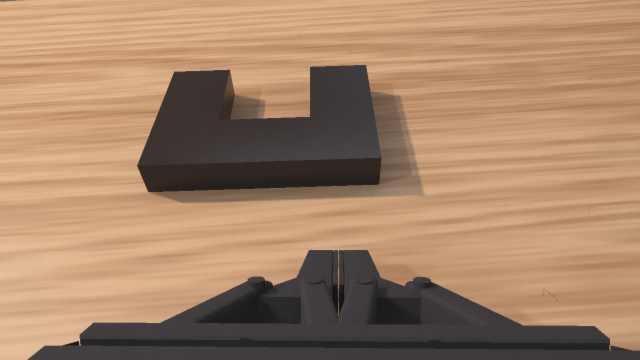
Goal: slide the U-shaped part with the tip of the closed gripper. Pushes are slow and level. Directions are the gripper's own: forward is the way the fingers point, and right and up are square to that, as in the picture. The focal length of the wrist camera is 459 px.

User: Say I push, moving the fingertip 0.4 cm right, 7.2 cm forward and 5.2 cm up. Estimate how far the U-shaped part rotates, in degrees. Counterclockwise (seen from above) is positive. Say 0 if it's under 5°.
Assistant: 33

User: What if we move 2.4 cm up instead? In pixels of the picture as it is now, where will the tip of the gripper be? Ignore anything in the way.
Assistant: (338, 195)

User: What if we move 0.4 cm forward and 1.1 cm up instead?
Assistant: (338, 228)

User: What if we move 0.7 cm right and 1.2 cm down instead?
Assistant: (358, 297)

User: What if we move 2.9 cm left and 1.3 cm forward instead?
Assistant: (260, 251)

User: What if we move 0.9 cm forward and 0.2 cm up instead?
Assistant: (338, 248)
